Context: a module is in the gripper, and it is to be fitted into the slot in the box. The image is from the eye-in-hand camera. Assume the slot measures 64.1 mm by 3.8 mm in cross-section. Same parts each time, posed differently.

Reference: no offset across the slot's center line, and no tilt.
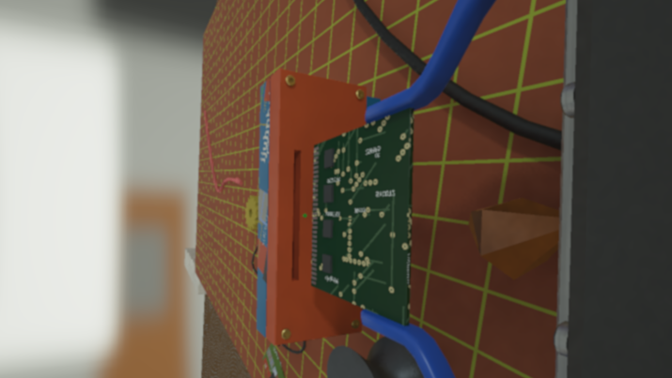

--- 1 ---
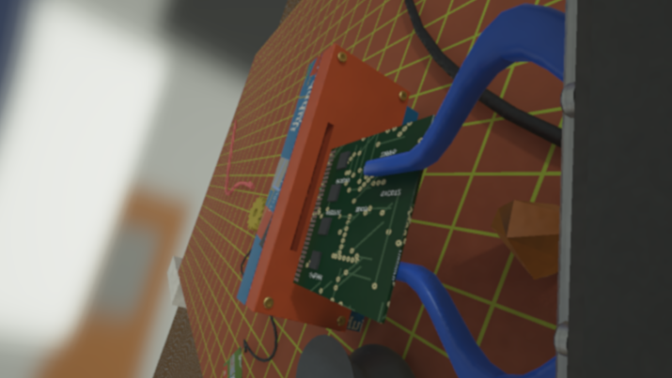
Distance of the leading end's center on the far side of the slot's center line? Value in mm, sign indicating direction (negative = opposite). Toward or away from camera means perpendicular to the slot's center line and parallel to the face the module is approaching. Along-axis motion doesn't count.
-6
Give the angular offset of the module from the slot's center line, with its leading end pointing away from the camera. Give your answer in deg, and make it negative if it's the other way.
0.0
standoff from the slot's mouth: 9 mm

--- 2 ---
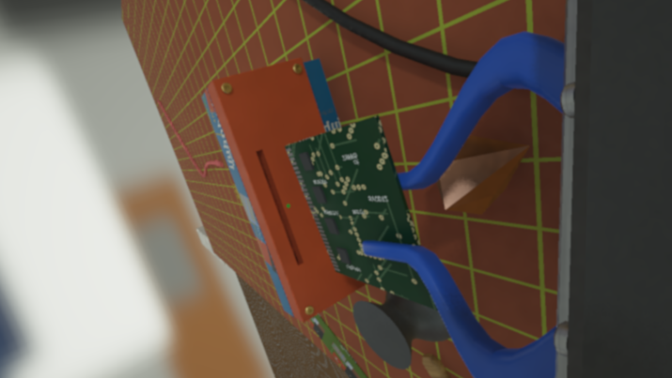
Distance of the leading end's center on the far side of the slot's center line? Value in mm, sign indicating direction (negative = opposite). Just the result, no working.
+3
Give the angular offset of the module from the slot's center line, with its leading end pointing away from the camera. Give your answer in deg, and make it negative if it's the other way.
-1.1
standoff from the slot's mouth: 27 mm

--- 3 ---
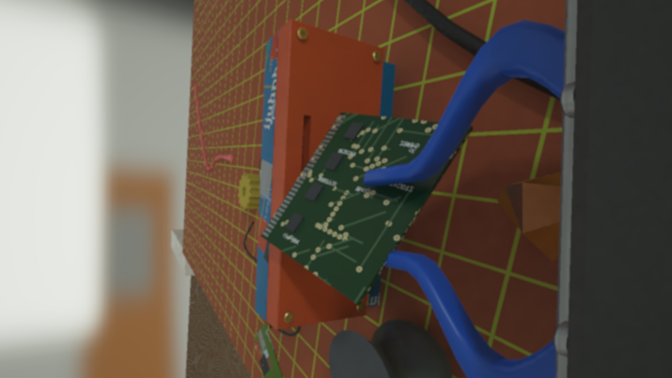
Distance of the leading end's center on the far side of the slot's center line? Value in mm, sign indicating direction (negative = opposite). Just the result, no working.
-4
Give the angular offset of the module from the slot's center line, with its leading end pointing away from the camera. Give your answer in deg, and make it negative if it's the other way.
-10.2
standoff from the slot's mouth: 5 mm
